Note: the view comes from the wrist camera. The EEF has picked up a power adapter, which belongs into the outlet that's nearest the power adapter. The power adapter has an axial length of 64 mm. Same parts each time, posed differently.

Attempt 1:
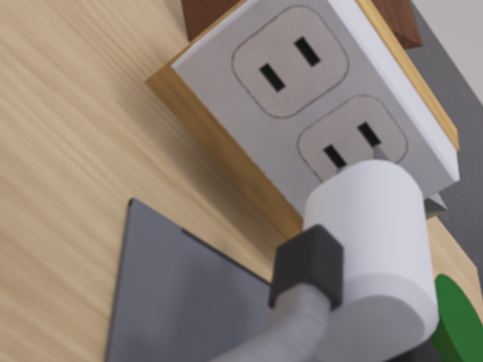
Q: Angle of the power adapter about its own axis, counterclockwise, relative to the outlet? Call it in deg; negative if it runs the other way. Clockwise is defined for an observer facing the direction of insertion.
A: 0
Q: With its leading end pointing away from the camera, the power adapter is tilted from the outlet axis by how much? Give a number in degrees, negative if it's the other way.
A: -6
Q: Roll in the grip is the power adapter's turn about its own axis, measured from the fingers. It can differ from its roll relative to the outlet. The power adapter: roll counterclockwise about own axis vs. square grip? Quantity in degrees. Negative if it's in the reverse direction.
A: 0
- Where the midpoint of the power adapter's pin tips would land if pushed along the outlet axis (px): (365, 148)
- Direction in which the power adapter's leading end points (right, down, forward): [0.00, -0.65, 0.76]

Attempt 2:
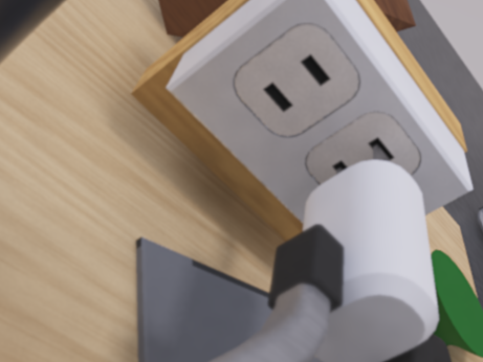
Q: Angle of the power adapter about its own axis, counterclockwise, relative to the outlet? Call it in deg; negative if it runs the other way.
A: 0
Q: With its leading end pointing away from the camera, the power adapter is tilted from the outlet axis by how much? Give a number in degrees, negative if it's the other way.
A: 0
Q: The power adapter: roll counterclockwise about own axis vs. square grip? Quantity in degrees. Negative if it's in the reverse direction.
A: 0
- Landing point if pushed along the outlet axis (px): (363, 161)
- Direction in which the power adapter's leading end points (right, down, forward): [0.00, -0.65, 0.76]

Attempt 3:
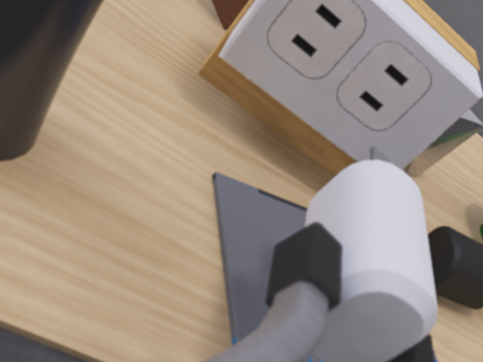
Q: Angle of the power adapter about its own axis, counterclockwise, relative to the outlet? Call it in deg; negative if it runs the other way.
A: -3
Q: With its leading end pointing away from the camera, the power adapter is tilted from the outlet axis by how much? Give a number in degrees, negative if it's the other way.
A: 0
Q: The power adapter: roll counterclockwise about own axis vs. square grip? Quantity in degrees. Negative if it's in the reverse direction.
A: 10
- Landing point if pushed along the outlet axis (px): (368, 94)
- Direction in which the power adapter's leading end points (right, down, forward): [0.00, -0.63, 0.77]
